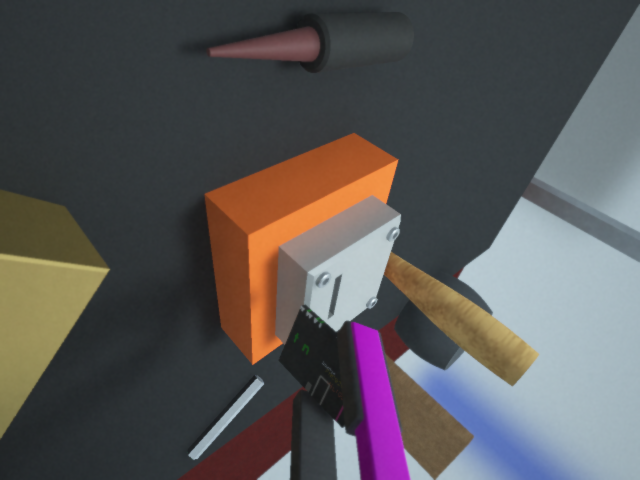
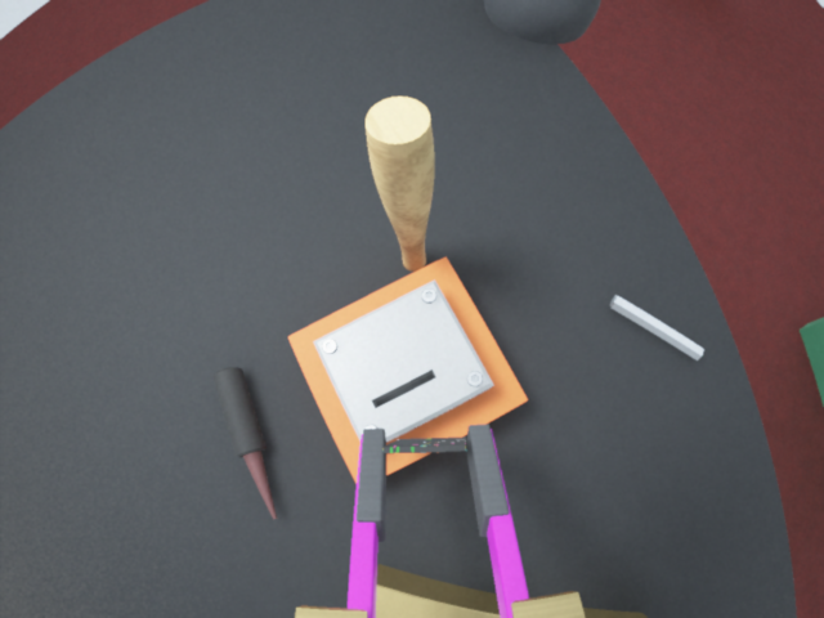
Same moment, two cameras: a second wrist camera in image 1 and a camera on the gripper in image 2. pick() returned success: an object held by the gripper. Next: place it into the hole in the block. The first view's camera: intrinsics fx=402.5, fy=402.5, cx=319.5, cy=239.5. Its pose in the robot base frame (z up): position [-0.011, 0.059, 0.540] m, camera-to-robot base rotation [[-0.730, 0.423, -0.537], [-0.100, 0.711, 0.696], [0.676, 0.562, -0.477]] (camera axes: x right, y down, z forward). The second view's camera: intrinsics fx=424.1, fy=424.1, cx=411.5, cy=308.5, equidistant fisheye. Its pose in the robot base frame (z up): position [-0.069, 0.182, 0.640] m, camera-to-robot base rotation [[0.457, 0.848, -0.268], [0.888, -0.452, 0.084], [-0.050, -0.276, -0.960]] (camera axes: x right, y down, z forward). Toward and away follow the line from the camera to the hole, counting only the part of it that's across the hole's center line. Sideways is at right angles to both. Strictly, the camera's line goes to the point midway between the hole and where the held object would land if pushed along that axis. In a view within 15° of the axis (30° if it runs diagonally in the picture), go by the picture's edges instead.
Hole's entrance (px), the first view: x=334, y=297
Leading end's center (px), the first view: x=291, y=332
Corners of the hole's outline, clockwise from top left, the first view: x=335, y=278, x=342, y=273, x=333, y=315, x=327, y=320
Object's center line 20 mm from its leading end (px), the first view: x=331, y=372
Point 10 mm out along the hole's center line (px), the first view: x=353, y=315
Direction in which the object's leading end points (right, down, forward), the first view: [-0.68, -0.50, 0.54]
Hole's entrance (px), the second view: x=403, y=389
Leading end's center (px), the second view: x=432, y=440
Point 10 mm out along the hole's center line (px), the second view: x=401, y=386
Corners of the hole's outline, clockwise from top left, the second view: x=371, y=400, x=432, y=369, x=436, y=377, x=375, y=408
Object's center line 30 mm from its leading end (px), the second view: x=424, y=448
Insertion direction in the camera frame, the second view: [0.05, 0.28, 0.96]
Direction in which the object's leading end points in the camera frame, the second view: [0.13, 0.23, 0.97]
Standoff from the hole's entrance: 1.1 mm
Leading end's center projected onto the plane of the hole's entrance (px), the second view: x=432, y=440
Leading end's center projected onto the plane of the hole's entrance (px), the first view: x=289, y=330
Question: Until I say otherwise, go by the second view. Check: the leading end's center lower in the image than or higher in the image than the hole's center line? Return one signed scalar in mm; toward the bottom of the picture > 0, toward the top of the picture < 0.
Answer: 19.1
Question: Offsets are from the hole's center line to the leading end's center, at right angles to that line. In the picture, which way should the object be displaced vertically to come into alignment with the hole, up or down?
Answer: Up
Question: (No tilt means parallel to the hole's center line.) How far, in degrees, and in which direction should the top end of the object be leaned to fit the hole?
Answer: 4° to the right
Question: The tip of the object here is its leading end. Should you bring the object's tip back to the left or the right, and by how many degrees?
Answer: The left, 4°
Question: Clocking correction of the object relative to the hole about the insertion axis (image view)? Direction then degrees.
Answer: CCW 25 deg
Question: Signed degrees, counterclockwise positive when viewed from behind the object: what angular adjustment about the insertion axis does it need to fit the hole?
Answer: +25
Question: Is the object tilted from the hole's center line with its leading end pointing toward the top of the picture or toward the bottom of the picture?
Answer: Up
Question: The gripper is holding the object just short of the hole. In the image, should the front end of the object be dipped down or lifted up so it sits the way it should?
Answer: down
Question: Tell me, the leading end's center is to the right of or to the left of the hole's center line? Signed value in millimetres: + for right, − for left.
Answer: 10.6
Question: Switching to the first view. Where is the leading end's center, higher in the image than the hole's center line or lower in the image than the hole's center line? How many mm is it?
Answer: Lower, 19.5 mm
